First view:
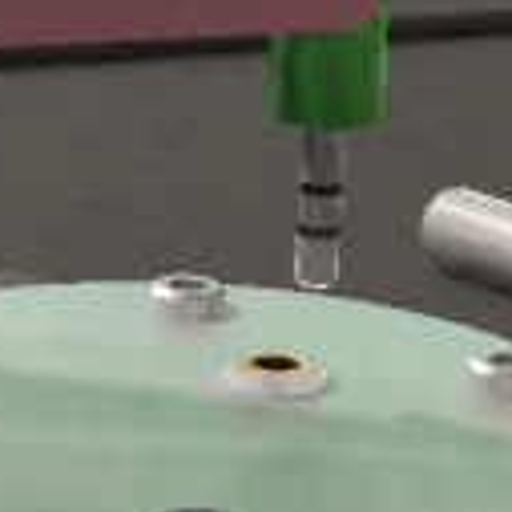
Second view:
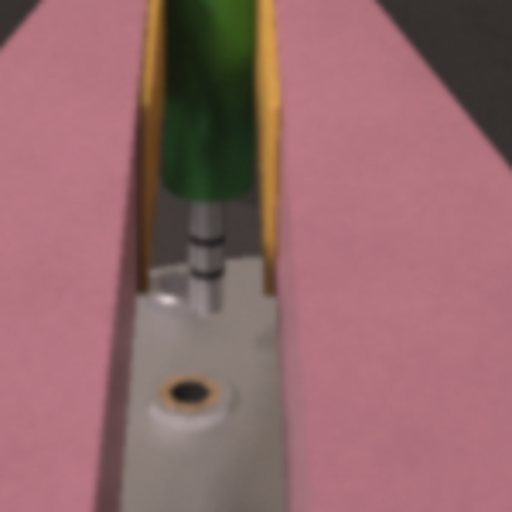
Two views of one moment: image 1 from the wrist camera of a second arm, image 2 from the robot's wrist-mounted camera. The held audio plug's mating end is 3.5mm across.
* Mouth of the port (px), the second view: (189,392)
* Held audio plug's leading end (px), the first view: (315,284)
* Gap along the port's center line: 7.4 mm
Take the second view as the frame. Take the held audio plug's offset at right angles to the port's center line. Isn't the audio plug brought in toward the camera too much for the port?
No
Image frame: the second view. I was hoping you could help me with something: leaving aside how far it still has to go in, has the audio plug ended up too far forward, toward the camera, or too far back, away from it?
back
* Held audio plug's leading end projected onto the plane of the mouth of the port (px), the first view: (310,371)
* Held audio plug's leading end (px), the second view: (206,309)
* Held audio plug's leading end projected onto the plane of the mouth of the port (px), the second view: (205,376)
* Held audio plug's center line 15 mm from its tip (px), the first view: (325,102)
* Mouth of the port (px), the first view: (275,364)
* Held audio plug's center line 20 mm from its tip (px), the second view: (209,123)
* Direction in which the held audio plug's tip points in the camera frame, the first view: [-0.05, 0.95, 0.30]
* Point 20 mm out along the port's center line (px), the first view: (288,125)
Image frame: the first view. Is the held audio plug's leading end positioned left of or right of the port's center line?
Right
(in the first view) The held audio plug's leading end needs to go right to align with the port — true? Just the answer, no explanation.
No
